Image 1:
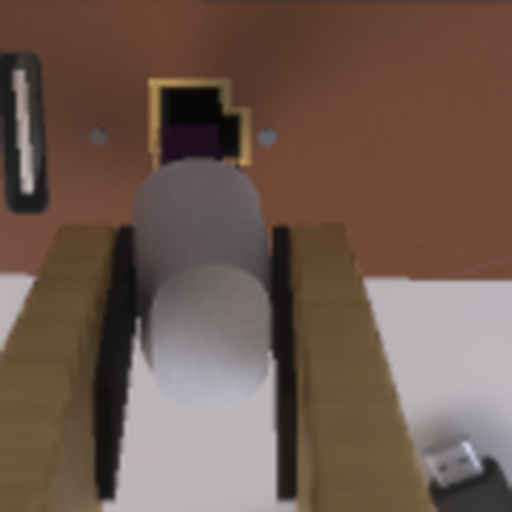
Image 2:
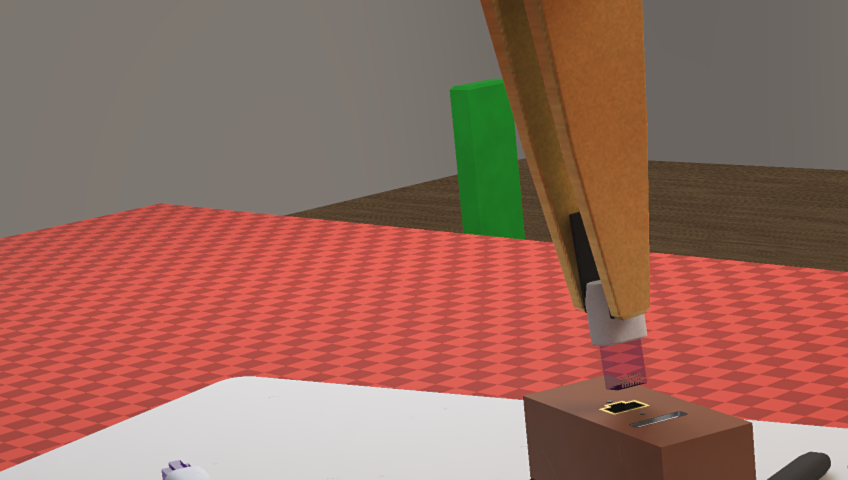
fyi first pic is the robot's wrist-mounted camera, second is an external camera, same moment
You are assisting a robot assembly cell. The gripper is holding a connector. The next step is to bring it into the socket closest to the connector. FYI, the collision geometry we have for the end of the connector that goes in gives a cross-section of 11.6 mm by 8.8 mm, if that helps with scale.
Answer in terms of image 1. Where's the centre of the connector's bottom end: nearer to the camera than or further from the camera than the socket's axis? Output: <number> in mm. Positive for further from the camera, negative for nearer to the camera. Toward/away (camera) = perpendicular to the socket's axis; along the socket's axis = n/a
1
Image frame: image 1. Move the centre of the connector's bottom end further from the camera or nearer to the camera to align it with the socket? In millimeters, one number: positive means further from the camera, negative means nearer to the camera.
-1
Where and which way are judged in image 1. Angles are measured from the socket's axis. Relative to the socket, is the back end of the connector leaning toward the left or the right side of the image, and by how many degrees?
Toward the right side, 7 degrees
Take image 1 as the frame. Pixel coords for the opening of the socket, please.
[190, 136]
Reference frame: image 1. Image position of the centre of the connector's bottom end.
[186, 173]
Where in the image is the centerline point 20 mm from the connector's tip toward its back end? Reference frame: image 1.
[199, 262]
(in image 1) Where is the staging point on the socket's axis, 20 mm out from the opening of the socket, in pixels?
[180, 219]
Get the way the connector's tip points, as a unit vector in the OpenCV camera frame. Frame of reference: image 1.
[-0.08, -0.48, 0.87]
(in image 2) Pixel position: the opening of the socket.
[624, 407]
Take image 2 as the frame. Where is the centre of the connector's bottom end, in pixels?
[626, 386]
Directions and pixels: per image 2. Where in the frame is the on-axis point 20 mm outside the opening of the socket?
[619, 347]
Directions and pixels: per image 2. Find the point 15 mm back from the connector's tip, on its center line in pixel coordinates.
[619, 340]
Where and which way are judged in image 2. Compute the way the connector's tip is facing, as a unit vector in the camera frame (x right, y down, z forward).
[0.16, 0.98, 0.08]
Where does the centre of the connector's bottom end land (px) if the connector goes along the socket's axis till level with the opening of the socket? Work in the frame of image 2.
[628, 406]
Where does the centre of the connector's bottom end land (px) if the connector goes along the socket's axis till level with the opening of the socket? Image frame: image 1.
[189, 146]
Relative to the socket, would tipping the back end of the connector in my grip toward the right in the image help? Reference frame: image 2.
Yes
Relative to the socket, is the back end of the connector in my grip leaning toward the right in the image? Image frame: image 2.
No
